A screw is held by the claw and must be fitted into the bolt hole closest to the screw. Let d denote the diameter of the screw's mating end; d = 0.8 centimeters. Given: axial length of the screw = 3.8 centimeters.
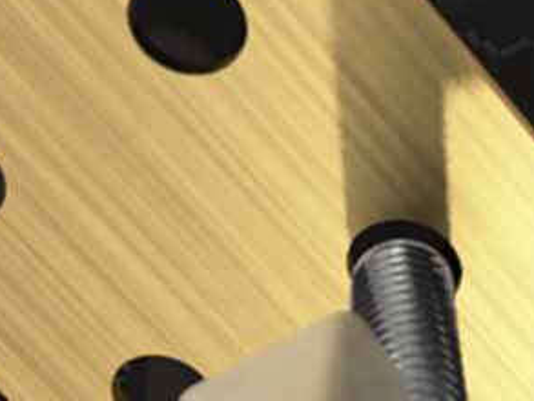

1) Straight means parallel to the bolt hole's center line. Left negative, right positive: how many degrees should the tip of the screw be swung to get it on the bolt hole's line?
8.6°
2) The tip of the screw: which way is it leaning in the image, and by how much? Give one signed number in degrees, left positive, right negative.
8.6°
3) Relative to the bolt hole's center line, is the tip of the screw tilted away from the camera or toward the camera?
away
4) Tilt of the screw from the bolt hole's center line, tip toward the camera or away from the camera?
away
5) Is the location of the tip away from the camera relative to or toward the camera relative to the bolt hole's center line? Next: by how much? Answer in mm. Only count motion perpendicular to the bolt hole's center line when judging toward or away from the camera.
toward, 0.1 mm
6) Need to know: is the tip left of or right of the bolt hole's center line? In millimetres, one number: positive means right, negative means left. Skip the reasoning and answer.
0.1
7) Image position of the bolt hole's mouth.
[404, 268]
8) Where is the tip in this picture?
[401, 284]
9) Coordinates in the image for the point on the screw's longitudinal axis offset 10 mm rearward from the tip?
[406, 362]
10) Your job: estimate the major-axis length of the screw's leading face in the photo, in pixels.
102 px
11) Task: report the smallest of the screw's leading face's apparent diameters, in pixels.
91 px
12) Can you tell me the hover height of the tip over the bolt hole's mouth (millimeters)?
2.0 mm
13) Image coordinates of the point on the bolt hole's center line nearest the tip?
[400, 285]
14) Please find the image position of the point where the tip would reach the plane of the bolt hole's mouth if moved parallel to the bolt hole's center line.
[405, 267]
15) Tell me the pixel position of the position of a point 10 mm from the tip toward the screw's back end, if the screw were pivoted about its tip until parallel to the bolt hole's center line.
[379, 381]
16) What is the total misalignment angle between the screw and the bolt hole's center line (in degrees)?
14.3°
